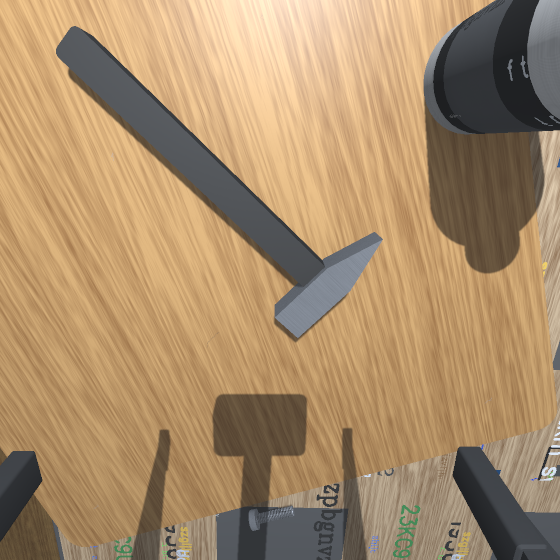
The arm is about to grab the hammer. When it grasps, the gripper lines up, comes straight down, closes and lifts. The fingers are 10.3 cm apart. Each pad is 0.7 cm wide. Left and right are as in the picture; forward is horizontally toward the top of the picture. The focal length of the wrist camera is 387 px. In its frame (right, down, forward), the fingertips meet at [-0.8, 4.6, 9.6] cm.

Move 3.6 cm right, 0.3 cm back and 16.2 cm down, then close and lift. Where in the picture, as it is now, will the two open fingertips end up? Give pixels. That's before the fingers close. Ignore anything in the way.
[240, 272] and [399, 271]

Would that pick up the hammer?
Yes.
